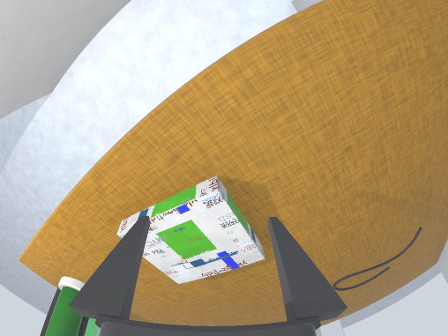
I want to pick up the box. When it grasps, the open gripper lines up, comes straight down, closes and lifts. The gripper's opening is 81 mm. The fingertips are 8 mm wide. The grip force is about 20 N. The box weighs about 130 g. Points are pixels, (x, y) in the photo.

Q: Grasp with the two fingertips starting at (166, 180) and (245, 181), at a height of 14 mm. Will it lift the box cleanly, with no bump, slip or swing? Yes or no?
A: No
